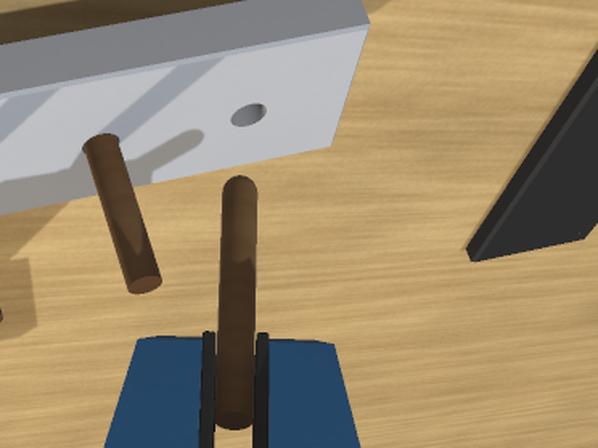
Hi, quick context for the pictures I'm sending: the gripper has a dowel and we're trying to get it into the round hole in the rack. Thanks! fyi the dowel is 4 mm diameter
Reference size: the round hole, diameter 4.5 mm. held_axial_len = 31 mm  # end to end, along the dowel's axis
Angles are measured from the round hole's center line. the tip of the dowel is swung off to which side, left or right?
right
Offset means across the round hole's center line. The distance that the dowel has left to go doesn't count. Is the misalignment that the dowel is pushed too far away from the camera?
No
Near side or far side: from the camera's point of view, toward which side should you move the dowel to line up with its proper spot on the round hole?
Far side
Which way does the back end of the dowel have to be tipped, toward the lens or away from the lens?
Away from the lens
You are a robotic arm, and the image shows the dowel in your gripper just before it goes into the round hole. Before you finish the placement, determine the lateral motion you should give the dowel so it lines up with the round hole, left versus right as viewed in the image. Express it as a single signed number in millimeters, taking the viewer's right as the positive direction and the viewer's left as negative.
+3.4 mm
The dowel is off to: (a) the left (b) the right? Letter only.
a
